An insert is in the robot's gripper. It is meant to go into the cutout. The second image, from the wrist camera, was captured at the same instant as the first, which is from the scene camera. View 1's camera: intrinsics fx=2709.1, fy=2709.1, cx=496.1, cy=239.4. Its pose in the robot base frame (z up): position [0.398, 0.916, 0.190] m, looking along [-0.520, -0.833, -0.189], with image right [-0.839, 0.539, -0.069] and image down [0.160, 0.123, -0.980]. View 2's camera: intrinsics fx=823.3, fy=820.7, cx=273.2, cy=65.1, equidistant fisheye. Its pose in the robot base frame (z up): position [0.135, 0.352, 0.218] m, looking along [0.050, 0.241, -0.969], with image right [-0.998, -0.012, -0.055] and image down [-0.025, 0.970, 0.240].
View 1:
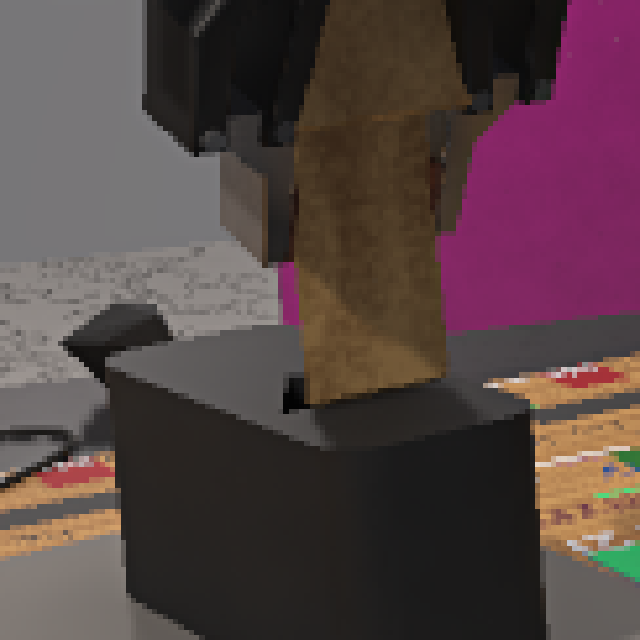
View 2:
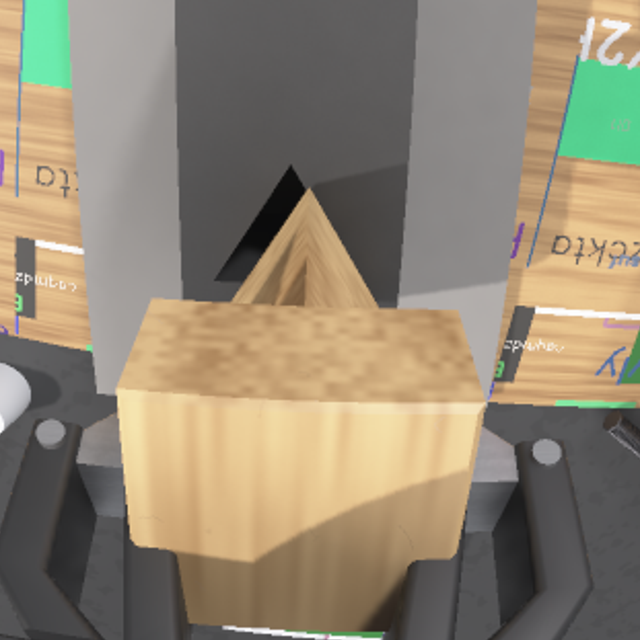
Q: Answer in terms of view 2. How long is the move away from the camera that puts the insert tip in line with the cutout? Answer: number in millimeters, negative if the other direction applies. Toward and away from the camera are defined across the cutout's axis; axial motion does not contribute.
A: -4.3
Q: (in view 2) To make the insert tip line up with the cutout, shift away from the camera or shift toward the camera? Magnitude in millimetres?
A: 4.3 mm toward
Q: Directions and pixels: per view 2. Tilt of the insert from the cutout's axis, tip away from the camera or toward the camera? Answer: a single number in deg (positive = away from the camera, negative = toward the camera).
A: +1
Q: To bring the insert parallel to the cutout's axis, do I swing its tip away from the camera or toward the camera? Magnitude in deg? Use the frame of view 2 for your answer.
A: 1 degree toward
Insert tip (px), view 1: (357, 387)
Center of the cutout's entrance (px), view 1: (330, 390)
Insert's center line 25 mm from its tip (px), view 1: (346, 269)
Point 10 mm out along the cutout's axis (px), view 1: (326, 343)
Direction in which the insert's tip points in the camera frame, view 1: [0.08, 0.98, 0.17]
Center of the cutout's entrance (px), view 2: (289, 246)
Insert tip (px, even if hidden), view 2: (306, 265)
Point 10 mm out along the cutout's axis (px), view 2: (287, 267)
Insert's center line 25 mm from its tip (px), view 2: (304, 322)
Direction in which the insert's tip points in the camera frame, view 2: [0.05, -0.22, 0.98]
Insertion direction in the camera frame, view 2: [0.05, -0.24, 0.97]
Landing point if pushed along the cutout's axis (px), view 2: (306, 264)
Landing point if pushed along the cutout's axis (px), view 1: (357, 390)
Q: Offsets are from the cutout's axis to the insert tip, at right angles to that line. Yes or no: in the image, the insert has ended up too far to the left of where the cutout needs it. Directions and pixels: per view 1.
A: No
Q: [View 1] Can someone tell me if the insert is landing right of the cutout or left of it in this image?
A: It's landing right of it.
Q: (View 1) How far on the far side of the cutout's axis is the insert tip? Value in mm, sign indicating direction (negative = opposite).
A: -2.1
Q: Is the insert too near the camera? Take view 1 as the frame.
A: Yes
